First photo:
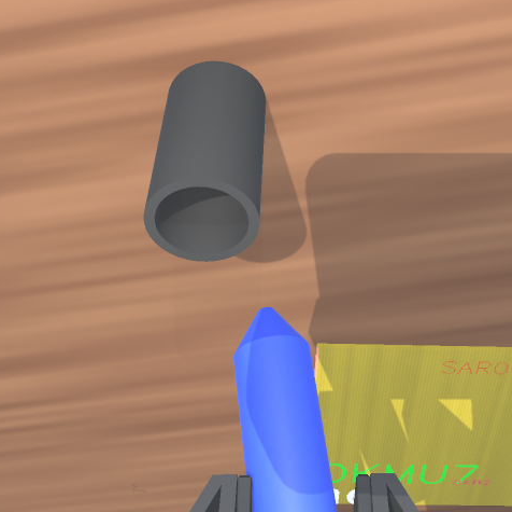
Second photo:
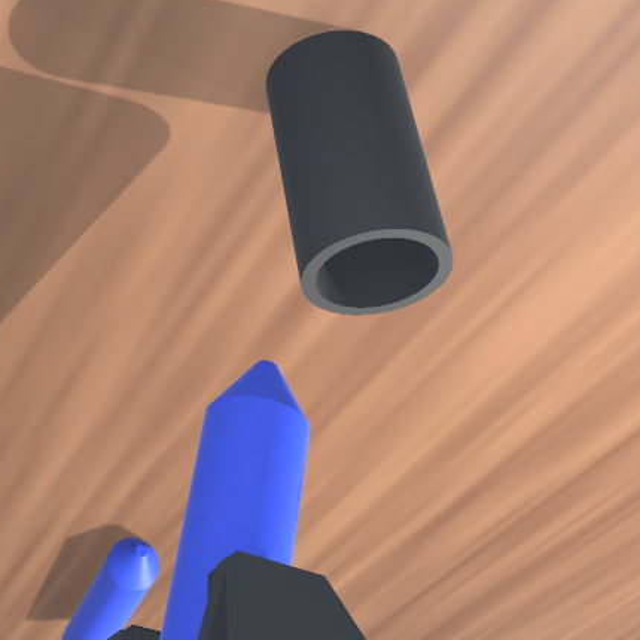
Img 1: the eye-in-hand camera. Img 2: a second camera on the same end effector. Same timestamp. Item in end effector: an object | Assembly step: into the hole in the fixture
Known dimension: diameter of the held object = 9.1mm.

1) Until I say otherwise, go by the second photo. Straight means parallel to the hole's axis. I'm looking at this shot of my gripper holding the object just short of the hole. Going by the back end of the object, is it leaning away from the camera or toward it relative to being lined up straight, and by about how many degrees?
Toward the camera, 3°
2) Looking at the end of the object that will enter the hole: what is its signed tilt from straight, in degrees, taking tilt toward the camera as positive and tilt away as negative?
-3°
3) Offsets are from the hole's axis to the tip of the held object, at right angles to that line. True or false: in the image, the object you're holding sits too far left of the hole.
True
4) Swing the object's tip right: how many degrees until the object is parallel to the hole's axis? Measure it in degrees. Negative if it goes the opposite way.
-16
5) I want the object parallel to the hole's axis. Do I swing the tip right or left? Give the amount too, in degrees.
left, 16°
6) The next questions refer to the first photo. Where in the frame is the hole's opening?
(201, 221)
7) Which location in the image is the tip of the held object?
(266, 310)
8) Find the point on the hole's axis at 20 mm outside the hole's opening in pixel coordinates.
(184, 356)
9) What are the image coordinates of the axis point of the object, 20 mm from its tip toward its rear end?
(289, 479)
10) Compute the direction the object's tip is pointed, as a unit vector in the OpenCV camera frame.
[-0.16, -0.77, 0.62]
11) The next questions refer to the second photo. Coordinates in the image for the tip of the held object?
(266, 366)
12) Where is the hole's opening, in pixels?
(377, 274)
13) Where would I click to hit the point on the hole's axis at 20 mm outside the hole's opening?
(424, 481)
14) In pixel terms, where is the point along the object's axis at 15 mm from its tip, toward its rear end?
(239, 529)
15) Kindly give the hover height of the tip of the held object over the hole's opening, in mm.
7.1 mm
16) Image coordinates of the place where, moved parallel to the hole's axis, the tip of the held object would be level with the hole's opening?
(256, 297)
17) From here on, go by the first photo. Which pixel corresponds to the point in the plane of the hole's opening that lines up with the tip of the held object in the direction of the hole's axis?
(267, 266)
